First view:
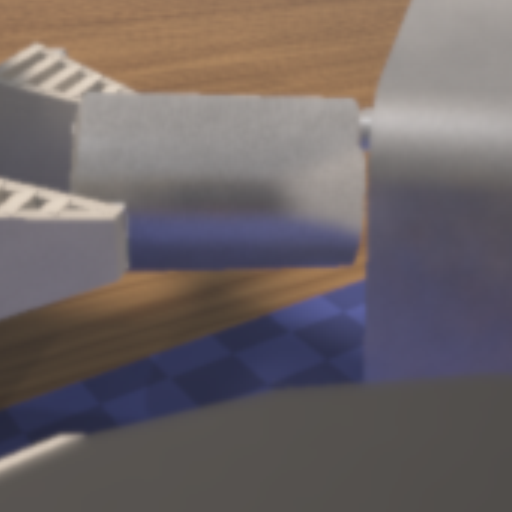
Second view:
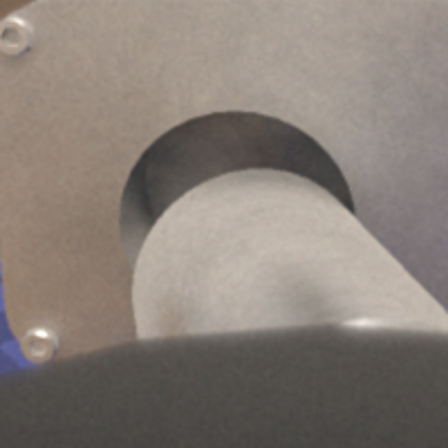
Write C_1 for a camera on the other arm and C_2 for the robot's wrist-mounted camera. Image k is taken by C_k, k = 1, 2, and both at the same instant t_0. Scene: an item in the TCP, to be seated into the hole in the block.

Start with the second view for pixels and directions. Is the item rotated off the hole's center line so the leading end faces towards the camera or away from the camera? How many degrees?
Away, 7 deg

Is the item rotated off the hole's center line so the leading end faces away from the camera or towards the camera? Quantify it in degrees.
Away, 7 deg

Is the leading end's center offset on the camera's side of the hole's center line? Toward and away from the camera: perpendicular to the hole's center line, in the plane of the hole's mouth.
No

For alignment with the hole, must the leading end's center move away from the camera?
No

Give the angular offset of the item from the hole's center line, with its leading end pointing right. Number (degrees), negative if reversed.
-15

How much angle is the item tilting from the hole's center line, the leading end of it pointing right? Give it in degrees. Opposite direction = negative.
-15
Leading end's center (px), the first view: (350, 181)
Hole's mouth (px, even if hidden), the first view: (409, 160)
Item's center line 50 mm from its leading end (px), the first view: (93, 182)
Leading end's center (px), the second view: (253, 283)
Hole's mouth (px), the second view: (237, 225)
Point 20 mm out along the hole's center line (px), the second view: (222, 282)
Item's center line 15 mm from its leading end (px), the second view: (275, 327)
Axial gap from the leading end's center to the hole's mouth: 12.0 mm
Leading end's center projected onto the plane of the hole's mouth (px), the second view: (259, 249)
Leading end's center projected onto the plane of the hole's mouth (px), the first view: (407, 184)

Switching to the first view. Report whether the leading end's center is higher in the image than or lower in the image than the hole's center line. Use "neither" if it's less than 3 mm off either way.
Lower
